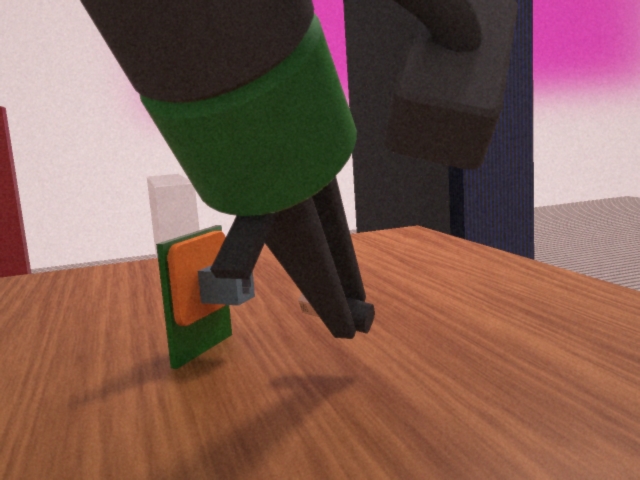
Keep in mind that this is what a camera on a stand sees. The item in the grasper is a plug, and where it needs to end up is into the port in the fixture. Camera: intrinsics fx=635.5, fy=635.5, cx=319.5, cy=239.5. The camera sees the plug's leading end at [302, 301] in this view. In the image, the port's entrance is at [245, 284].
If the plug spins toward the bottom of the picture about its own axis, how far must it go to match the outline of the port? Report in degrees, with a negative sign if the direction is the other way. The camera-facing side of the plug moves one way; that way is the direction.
-38

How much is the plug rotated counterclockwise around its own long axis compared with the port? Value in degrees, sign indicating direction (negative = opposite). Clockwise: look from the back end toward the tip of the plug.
38

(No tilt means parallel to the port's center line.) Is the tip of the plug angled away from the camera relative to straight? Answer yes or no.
no

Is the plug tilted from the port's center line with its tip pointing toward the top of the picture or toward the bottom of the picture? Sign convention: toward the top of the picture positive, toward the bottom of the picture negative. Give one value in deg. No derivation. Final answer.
10

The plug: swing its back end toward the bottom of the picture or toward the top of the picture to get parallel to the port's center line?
Up

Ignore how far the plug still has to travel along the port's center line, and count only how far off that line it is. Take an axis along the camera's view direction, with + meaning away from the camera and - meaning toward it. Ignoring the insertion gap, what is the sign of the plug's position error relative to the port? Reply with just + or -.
-

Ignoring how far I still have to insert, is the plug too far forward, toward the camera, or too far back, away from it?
It's too far forward.

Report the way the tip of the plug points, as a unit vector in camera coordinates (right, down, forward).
[-0.91, -0.20, 0.36]

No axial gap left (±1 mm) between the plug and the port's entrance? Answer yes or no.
No

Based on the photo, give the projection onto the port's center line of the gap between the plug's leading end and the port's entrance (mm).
37.5 mm

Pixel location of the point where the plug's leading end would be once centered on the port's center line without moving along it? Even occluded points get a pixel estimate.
[306, 287]

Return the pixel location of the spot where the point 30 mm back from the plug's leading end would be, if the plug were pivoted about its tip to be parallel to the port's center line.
[355, 304]

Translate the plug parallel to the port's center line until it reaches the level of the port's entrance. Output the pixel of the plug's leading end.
[241, 297]

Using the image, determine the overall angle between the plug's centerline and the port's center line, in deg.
11°
